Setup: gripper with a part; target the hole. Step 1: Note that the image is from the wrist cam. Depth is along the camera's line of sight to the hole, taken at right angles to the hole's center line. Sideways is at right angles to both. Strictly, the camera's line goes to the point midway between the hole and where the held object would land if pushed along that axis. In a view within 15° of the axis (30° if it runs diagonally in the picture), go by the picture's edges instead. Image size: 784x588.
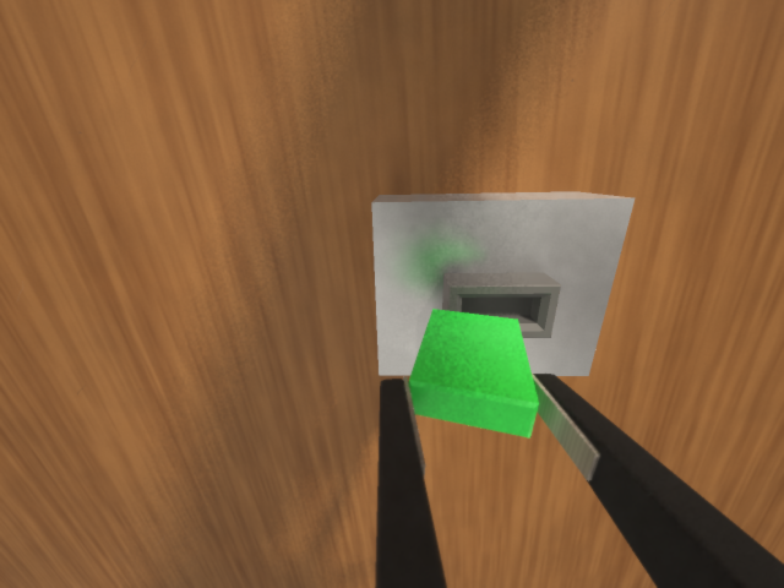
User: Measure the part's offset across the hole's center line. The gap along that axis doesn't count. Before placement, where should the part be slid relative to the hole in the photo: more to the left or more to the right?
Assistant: It should be slid more to the right.
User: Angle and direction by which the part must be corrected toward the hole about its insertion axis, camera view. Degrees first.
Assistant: 2° counterclockwise
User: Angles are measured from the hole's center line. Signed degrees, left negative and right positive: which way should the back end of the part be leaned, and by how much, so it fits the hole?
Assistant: +11°
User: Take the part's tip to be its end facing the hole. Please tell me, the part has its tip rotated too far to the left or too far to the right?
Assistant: Too far to the right.
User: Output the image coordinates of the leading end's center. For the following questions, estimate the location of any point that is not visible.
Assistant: (472,325)
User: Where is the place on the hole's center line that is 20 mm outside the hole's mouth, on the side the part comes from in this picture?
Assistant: (523,343)
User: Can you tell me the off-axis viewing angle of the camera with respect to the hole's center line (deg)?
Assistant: 30
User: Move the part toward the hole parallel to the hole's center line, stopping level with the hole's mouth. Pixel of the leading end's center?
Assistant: (467,315)
